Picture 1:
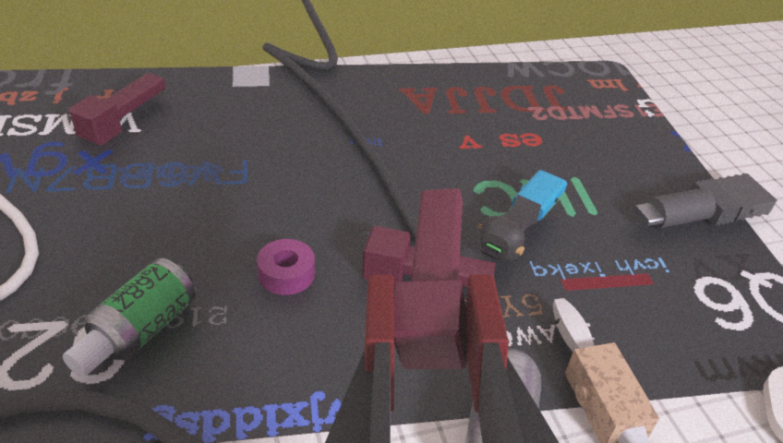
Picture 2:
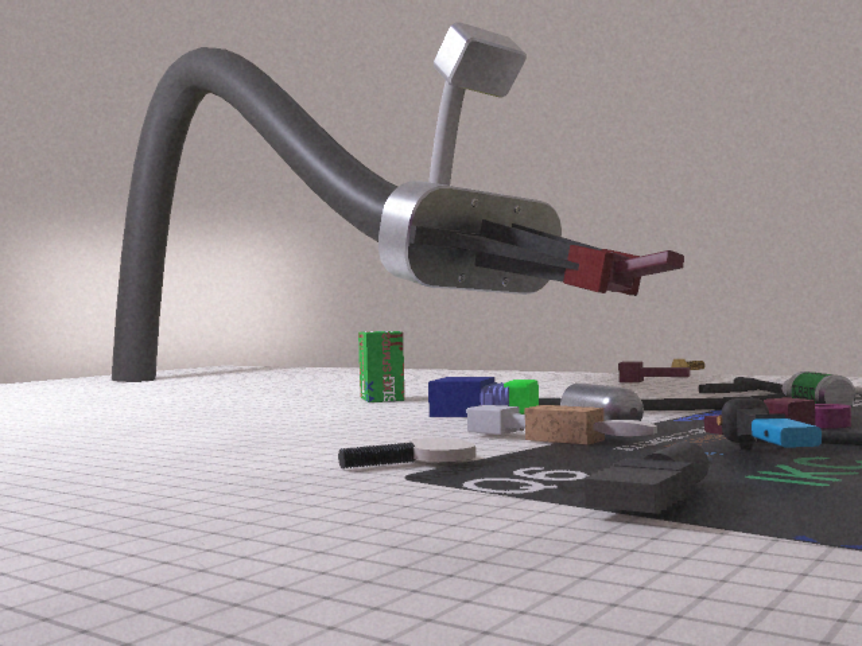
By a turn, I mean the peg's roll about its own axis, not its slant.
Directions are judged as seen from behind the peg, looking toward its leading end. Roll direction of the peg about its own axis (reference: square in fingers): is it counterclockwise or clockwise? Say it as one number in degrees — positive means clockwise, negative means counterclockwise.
-11

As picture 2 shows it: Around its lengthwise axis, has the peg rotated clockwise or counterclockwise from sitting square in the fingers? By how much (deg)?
11° clockwise

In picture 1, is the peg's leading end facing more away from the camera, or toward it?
Away

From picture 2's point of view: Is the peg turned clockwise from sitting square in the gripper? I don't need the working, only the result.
Yes

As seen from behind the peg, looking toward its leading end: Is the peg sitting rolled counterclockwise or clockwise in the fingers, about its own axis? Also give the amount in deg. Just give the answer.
11° counterclockwise
